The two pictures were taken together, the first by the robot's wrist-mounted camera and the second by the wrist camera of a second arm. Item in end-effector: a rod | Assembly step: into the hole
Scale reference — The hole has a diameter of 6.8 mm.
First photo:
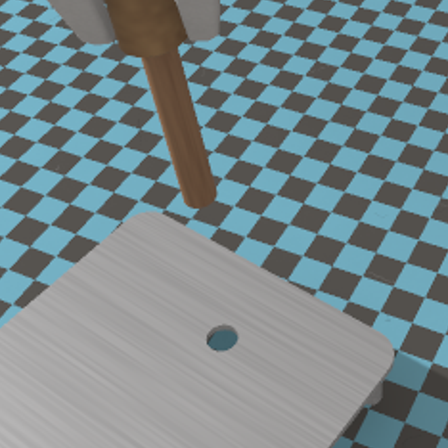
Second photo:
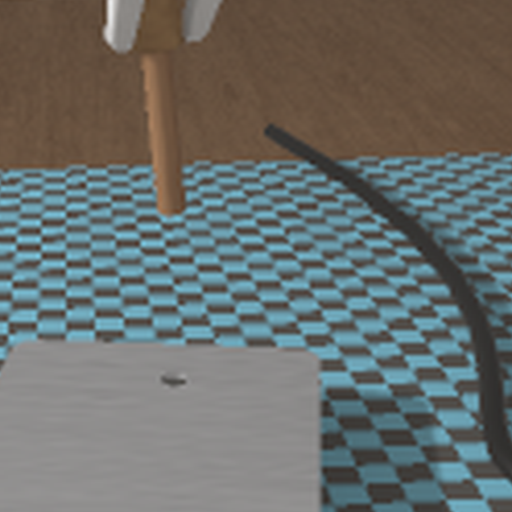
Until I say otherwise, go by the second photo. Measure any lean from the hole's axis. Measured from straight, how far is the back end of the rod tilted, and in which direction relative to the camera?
3°, toward the camera

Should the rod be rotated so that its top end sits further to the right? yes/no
yes
